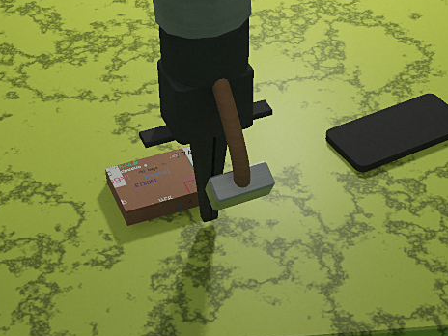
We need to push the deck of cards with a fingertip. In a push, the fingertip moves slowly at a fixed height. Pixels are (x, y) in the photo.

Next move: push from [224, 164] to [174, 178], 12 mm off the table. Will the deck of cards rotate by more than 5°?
No
